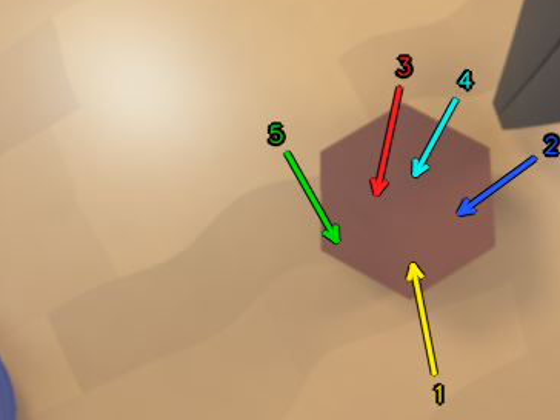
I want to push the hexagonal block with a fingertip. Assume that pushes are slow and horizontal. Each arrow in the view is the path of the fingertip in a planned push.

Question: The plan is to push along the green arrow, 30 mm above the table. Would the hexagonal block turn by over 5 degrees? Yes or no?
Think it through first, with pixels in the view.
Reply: The push goes from (287, 153) to (336, 240).
In the view, it goes mostly down.
The center of mass is at (402, 204).
The push's line passes left of the center of mass.
Pushing down, left of the center of mass, turns it counterclockwise.
Answer: Yes
